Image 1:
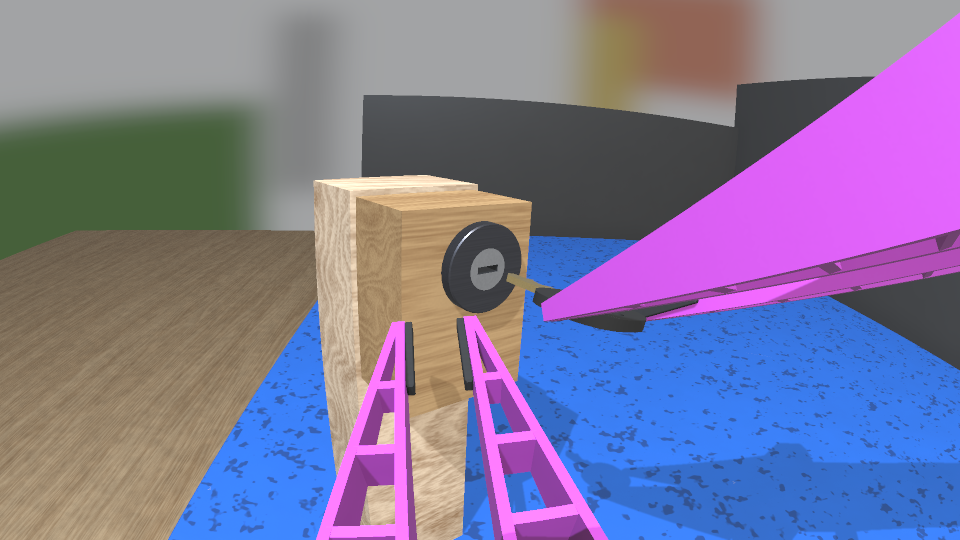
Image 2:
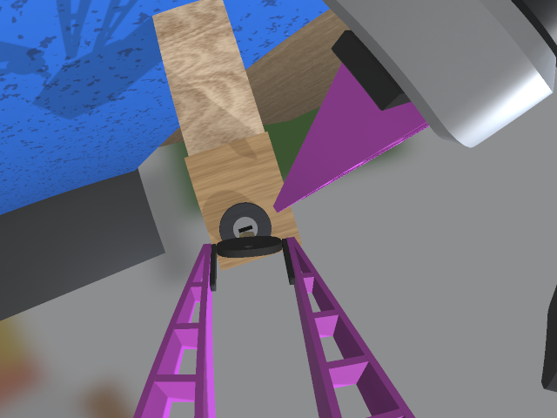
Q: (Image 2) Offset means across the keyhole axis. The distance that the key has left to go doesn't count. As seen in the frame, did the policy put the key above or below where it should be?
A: Below
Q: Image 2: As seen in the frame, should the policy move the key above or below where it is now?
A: Above
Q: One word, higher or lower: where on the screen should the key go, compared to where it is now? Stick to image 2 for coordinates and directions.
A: higher
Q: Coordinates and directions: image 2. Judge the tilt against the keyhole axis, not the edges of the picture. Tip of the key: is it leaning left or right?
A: Left.
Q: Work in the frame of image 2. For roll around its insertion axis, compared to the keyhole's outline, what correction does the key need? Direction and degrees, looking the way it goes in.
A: Counterclockwise 14°
